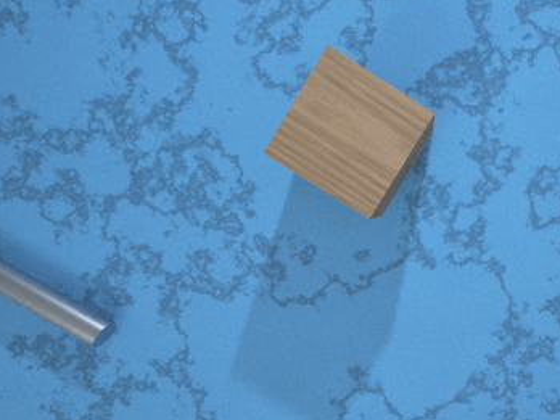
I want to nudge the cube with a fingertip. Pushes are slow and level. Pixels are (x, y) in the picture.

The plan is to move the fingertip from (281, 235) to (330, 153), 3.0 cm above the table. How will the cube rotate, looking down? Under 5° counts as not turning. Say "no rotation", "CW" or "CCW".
CW
